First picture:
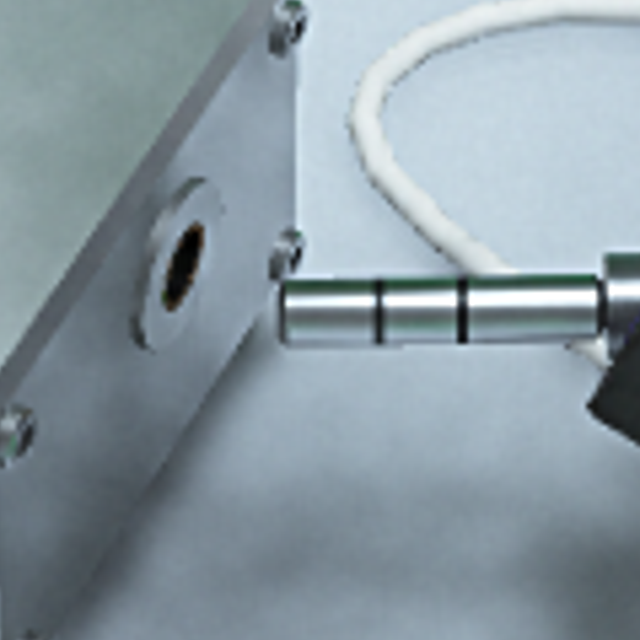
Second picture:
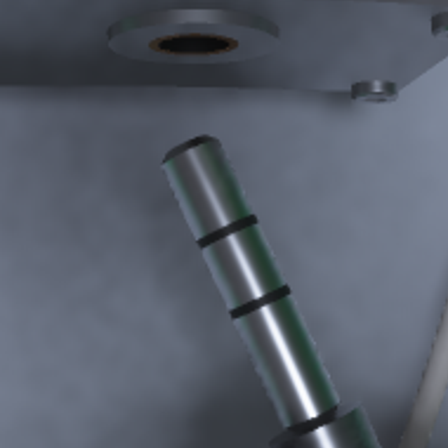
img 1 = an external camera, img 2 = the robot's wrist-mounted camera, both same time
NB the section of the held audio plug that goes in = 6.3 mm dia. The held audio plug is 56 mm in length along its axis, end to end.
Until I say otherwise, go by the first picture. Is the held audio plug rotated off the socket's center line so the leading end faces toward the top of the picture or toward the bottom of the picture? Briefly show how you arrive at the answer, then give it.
Leading end at (276, 313)
30 mm back along its center line: (605, 307)
If it were straight, that would be at (580, 418)
The difference has a component of 113.2 px toward the top of the picture
At about 11.0 px/mm, that's 113.2 / 11.0 = 10.3 mm
Its tail end leans asin(10.3 / 30) = 20° that way, so its leading end points toward the bottom of the picture
So: down
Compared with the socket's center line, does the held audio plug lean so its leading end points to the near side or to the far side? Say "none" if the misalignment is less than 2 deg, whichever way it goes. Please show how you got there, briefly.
If it were straight, the held audio plug would be seen about 74° from end-on
It's seen about 89° from end-on
Its tail end leans 89 - 74 = 15° to the far side, so its leading end points to the near side
So: near side
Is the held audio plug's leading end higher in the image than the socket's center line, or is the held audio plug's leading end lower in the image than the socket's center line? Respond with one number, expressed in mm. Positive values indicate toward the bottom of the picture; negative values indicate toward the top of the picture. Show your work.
Leading end at (276, 313), socket at (183, 266)
Gap along the axis ≈ 9.9 mm
Pushed straight in, it lands at (179, 280)
Its miss has a component of 13.9 px toward the bottom of the picture
Scale that way ≈ 10.68 px/mm
Offset = 13.9 / 10.68 = 1.3 mm
So: 1.3
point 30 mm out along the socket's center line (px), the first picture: (482, 368)
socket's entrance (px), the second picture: (193, 44)
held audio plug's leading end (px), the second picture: (186, 144)
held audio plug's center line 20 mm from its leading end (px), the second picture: (273, 329)
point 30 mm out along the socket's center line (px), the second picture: (196, 349)
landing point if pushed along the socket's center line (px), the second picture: (184, 47)
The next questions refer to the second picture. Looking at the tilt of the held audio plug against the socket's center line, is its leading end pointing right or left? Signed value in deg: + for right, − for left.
-25
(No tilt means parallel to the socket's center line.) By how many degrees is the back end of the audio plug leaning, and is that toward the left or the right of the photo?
25°, toward the right.
